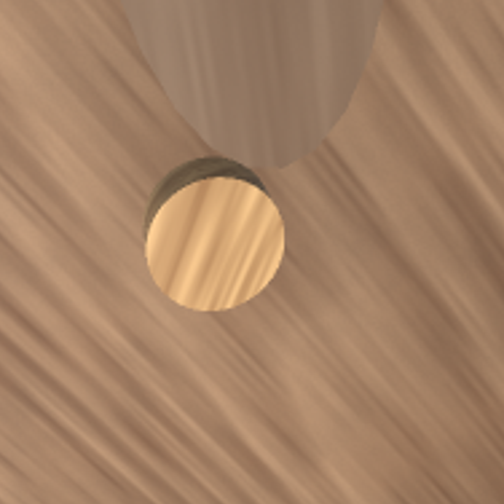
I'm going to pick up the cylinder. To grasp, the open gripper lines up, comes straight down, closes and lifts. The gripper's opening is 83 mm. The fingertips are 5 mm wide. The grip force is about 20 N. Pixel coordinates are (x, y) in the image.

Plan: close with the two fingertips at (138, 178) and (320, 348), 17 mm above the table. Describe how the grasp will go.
It's held firmly, and lifts cleanly.
